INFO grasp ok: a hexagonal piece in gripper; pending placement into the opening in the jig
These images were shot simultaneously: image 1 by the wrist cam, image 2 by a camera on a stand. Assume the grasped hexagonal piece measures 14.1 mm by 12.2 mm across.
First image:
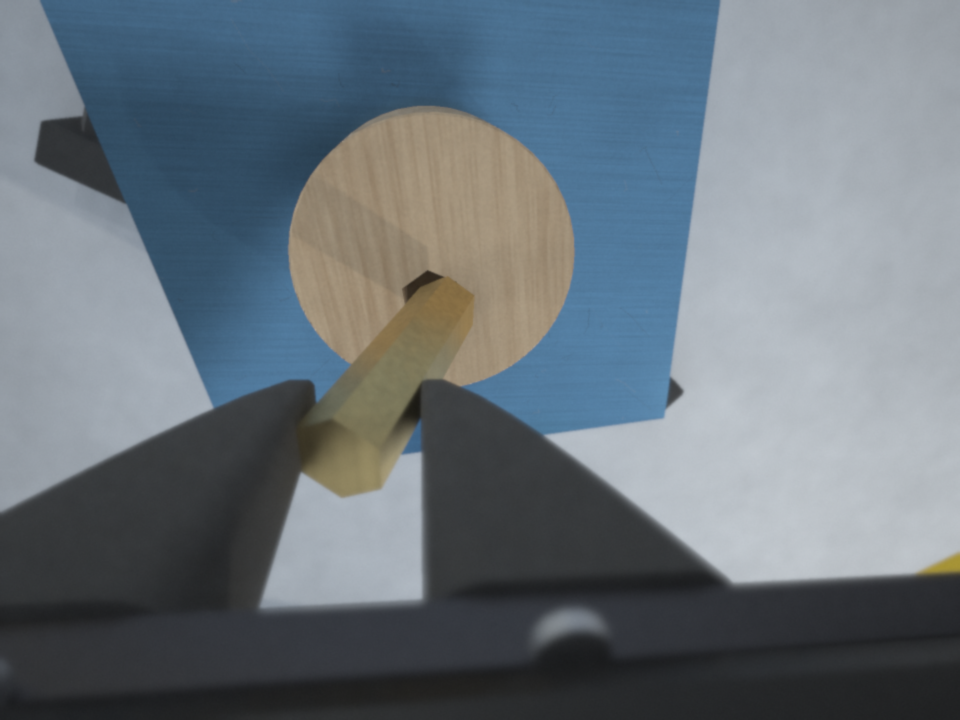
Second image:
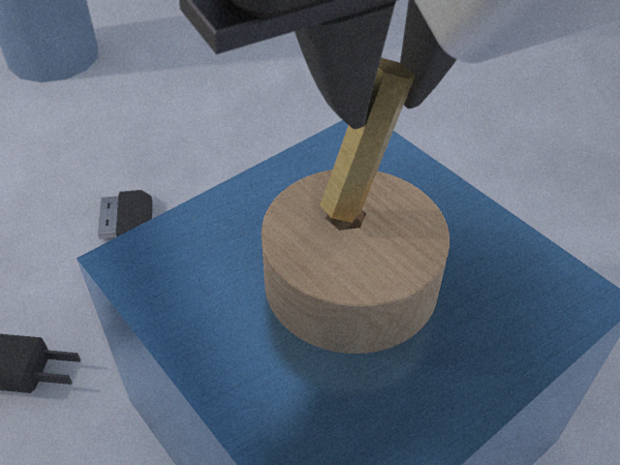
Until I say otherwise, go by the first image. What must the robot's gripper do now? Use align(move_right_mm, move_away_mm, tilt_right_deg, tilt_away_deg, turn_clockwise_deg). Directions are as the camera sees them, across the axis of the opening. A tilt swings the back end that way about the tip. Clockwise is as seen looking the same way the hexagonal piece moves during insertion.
align(-3.2, 0.2, 20, 1, -8)
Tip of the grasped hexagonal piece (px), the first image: [446, 306]
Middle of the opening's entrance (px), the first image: [431, 299]
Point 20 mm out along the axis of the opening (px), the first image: [435, 339]
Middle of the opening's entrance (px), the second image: [346, 216]
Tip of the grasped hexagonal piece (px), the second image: [340, 210]
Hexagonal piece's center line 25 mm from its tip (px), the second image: [364, 145]
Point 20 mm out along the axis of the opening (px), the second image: [348, 172]
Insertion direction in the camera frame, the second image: [-0.01, 0.68, 0.73]
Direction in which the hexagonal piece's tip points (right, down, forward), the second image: [-0.28, 0.79, 0.55]
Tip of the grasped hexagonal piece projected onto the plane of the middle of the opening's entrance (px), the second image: [339, 220]
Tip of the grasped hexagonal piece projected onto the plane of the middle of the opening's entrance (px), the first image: [445, 297]
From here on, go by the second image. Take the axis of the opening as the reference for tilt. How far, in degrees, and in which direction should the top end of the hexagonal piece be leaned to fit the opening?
15° to the left
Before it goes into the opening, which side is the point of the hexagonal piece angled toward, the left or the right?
It's angled toward the left.
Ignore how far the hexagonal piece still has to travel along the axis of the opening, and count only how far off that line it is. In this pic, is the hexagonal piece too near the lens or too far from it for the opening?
Too near
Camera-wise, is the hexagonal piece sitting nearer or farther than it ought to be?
nearer
